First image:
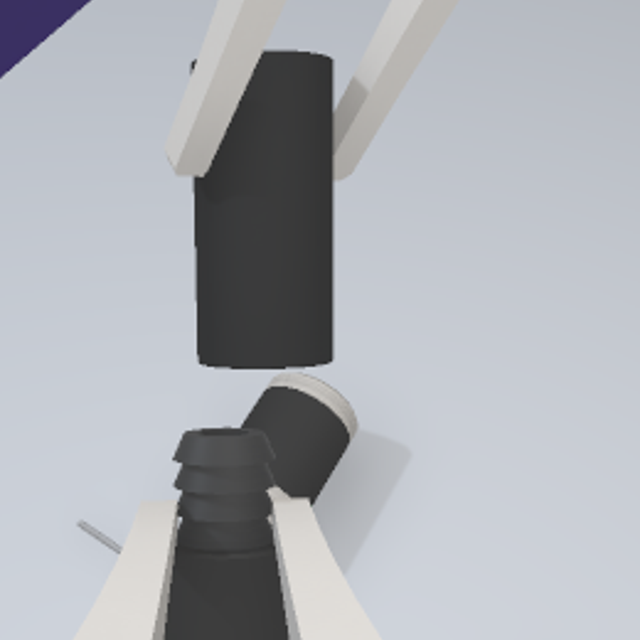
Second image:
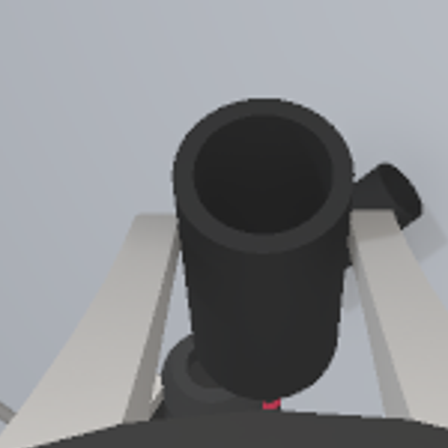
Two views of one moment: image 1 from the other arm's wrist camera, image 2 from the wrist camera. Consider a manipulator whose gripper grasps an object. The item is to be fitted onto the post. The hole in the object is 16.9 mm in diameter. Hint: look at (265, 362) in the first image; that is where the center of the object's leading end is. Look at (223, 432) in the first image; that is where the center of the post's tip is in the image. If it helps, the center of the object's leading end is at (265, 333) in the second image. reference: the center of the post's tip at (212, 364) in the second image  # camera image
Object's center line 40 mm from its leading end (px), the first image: (262, 102)
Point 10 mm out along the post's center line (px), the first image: (223, 369)
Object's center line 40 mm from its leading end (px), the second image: (263, 197)
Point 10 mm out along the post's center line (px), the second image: (211, 336)
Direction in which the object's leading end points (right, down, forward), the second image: [0.01, 0.51, 0.86]
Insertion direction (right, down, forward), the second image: [-0.01, 0.53, 0.85]
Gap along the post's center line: 10.8 mm
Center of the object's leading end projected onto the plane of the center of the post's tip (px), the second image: (264, 363)
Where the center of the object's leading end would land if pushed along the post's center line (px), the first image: (265, 428)
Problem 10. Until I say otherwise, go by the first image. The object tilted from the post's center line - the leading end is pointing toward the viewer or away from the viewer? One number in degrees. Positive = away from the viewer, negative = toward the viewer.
+2
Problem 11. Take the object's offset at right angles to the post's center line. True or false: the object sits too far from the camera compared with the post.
True
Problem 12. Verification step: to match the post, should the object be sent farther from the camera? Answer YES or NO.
NO
